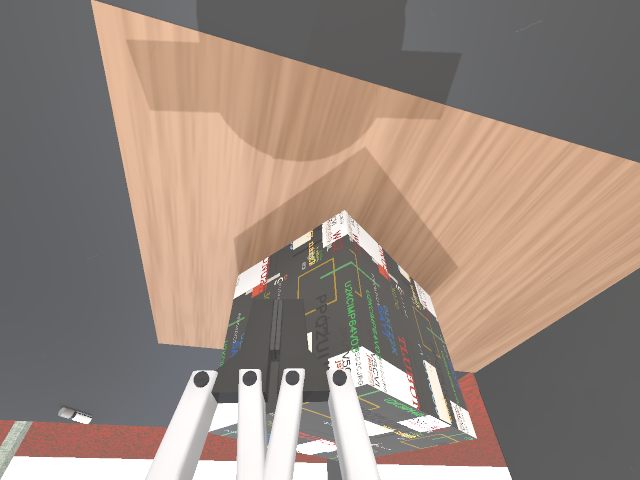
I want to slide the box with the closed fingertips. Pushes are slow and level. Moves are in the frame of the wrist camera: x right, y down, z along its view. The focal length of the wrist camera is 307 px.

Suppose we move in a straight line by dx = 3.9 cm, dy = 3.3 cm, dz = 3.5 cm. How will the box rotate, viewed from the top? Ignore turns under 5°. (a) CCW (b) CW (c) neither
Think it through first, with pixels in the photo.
The push goes from [279, 306] to [363, 355].
In the photo, it goes mostly right.
The center of mass is at [344, 348]. Projected to the push's height, it's at [347, 383].
The push's line passes above the center of mass.
Pushing right, above the center of mass, turns it clockwise.
Answer: b

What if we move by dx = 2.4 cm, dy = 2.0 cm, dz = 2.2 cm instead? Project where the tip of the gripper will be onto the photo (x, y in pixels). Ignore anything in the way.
[336, 337]
